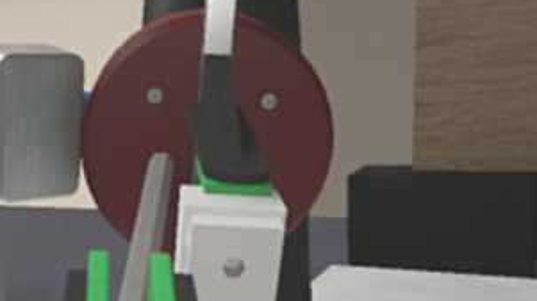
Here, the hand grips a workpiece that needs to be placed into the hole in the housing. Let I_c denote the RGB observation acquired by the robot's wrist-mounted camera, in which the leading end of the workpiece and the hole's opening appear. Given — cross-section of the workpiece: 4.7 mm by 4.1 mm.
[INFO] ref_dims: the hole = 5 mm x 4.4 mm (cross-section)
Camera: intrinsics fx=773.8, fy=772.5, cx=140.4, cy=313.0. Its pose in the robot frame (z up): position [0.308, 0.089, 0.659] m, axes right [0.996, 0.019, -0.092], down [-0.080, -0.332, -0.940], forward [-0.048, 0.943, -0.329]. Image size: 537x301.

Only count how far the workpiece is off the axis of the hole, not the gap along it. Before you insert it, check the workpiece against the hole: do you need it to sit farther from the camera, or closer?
Farther
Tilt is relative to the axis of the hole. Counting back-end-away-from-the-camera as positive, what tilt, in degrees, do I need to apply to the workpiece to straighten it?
-6 degrees
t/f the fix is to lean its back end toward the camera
true
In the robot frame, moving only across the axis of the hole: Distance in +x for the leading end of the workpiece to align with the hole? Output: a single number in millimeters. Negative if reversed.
13
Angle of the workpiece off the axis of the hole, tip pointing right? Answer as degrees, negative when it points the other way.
6
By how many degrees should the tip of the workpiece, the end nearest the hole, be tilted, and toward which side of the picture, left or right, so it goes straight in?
6° to the left
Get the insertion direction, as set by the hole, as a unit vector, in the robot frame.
[0.00, 1.00, 0.10]
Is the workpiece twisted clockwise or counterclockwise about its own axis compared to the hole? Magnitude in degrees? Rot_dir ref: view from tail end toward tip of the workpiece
Counterclockwise, 6°
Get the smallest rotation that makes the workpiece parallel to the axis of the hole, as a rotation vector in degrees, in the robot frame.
[-7, -1, 5]
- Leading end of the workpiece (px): (161, 162)
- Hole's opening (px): (233, 267)
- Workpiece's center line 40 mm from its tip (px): (142, 262)
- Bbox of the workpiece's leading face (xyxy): [149, 152, 173, 172]
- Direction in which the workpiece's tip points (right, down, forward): [0.09, -0.54, 0.84]
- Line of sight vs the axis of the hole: 23°
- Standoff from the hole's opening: 2 mm
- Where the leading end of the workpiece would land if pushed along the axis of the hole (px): (161, 160)
